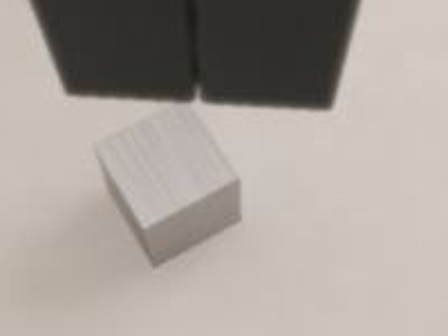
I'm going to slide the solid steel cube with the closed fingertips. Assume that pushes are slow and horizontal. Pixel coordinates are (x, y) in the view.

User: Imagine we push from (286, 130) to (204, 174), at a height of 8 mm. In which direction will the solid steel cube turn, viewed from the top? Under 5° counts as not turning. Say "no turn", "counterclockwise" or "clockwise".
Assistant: no turn
